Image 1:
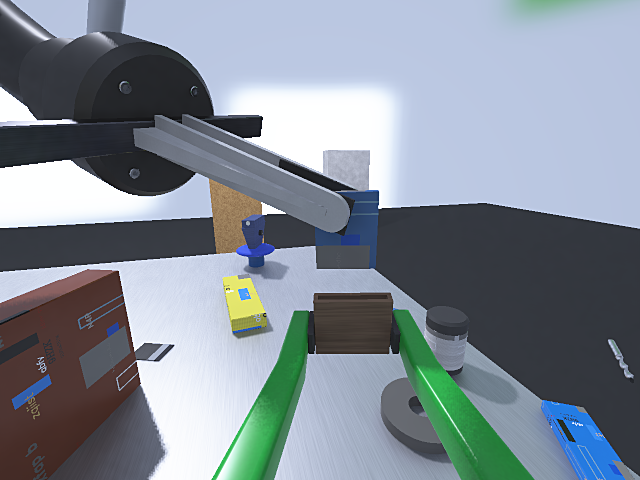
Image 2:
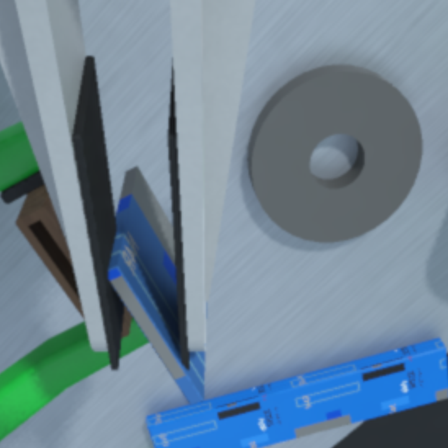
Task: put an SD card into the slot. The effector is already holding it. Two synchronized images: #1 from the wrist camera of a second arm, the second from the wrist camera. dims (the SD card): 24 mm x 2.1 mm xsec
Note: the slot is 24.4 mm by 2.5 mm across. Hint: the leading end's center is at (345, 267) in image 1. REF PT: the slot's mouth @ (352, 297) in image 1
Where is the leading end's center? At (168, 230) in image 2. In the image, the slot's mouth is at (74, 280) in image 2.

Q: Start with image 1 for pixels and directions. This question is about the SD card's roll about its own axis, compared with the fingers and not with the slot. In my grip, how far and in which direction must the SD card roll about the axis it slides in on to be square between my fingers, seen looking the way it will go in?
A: 26° clockwise

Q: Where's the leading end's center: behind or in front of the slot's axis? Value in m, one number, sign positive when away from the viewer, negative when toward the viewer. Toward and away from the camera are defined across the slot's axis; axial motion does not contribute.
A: 0.019

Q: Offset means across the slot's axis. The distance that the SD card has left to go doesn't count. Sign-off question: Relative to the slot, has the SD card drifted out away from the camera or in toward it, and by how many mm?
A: Out away from the camera, 19 mm

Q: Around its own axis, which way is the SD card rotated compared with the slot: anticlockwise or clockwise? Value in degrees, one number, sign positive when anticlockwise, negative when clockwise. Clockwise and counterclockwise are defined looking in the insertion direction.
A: -1

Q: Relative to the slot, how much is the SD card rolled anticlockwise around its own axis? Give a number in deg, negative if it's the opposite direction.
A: -1

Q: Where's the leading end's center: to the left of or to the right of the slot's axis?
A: Left

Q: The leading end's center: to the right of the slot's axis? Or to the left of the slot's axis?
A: Left

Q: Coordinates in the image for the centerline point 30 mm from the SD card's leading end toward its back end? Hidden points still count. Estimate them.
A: (346, 196)

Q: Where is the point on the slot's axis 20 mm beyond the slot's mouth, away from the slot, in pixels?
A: (353, 245)

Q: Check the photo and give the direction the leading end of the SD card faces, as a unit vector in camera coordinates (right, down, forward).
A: [0.03, 0.92, 0.39]

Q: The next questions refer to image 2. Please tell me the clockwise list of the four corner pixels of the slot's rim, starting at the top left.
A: (27, 226), (40, 219), (118, 331), (106, 336)

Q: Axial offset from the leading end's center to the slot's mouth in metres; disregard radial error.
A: 0.001 m

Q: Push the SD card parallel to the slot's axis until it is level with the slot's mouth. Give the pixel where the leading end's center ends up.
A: (168, 227)

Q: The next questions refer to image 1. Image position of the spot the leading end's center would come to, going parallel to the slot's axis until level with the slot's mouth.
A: (345, 270)

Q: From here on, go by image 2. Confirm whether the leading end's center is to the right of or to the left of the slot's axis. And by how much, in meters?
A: Right, 0.014 m

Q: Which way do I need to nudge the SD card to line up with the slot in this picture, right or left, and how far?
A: Left, 14 mm
